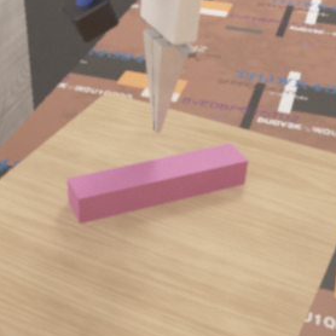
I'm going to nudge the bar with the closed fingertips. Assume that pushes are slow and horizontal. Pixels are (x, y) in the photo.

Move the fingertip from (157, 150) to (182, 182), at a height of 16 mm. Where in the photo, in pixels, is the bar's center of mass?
(159, 181)

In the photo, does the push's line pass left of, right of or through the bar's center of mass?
Right of it

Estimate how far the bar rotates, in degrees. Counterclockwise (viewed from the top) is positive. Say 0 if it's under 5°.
-22
